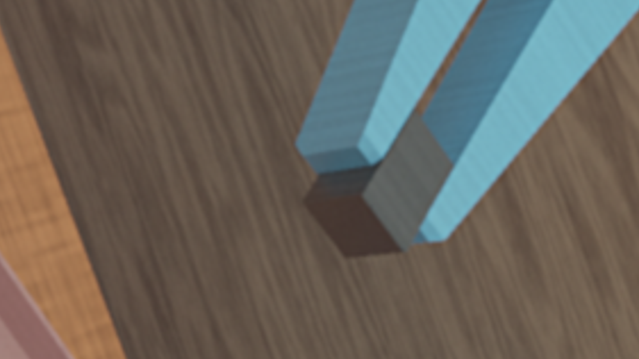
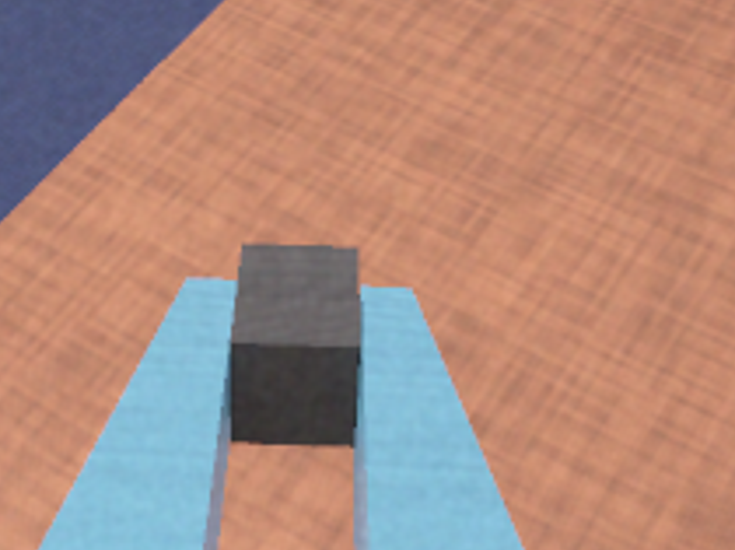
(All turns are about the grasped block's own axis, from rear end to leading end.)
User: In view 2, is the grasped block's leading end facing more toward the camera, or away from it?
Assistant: away
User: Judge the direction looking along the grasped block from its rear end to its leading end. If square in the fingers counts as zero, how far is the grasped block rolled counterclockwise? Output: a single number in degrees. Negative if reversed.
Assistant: 1.0
